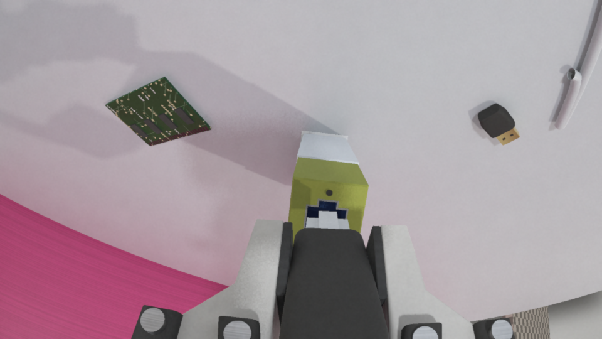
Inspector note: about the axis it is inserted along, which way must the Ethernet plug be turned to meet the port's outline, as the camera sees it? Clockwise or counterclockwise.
clockwise

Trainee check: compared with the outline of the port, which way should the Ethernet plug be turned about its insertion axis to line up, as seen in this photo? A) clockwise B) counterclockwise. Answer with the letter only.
A

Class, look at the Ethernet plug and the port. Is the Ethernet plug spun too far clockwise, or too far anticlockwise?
anticlockwise
